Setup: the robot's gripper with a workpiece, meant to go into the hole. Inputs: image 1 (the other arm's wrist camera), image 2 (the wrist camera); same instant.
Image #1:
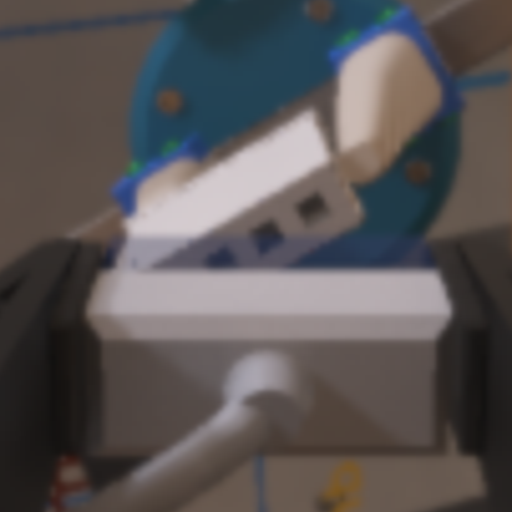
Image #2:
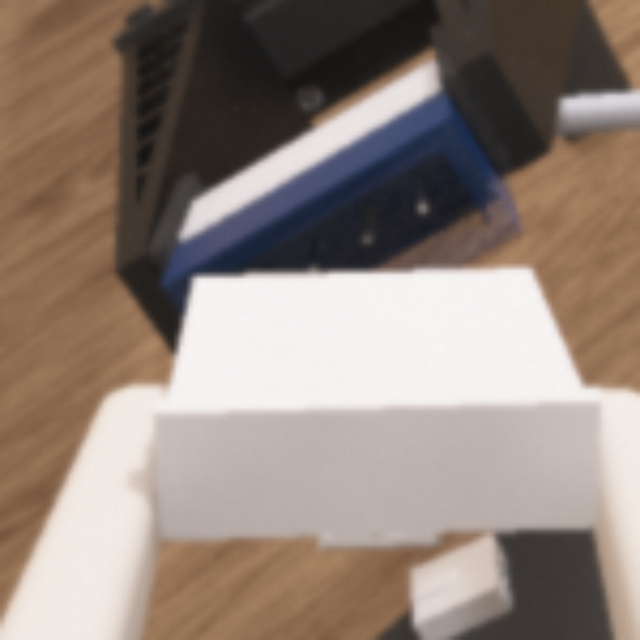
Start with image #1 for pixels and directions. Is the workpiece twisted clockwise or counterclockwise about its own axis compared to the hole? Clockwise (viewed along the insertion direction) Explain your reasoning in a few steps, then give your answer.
Across its leading end, its midline runs from (143, 310) to (347, 190)
Matched to the hole, that would run from (125, 252) to (363, 248)
So it's rolled about 31° clockwise
=> clockwise
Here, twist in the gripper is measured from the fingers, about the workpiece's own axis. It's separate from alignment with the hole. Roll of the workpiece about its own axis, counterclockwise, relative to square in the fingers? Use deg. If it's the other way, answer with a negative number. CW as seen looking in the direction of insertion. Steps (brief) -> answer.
Across its leading end, its midline runs from (143, 310) to (347, 190)
Square in the fingers, that would run from (144, 311) to (346, 188)
So it's rolled about 1° counterclockwise
=> 1
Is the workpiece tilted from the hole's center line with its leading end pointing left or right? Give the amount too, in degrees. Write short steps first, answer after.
Leading end at (244, 250)
20 mm back along its center line: (238, 206)
If it were straight, that would be at (247, 206)
The difference has a component of 8.6 px left
At about 7.98 px/mm, that's 8.6 / 7.98 = 1.1 mm
Its rear end leans asin(1.1 / 20) = 3° that way, so its leading end points right
=> right, 3 degrees
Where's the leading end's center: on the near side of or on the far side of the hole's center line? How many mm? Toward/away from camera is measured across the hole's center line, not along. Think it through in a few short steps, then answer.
Image #1: leading end at (244, 250), hole at (268, 295)
Image #2: leading end at (363, 321), hole at (340, 261)
Let g be the gap along the axis, d the offset away from image #1's camera, and s the offset to the right in image #1
s ≈ -2.7 mm
In image #1 it looks 5.1 mm out along the axis: 0.31 g - 0.95 d - 0.03 s = 5.1
In image #2 it looks 4.7 mm out along the axis: 0.35 g + 0.74 d + 0.57 s = 4.7
Solving: g = 17.2 mm, d = 0.3 mm
=> far side, 0.3 mm
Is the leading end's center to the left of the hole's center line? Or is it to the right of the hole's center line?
left
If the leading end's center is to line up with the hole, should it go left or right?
right
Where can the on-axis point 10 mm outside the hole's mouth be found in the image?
(268, 267)
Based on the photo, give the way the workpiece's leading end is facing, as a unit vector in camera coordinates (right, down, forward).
[0.05, 0.29, -0.96]
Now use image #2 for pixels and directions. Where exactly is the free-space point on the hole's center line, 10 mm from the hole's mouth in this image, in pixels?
(337, 301)
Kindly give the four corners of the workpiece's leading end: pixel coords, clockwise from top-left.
(195, 276), (529, 267), (528, 365), (200, 374)
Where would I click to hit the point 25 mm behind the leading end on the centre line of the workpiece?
(377, 461)
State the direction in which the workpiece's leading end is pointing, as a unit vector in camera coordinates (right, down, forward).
[-0.03, -0.26, 0.96]
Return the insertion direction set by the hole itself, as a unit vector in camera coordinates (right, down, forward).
[0.02, -0.29, 0.96]
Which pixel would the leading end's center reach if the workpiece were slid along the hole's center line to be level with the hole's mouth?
(366, 248)
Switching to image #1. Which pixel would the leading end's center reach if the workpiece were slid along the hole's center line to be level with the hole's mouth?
(242, 297)
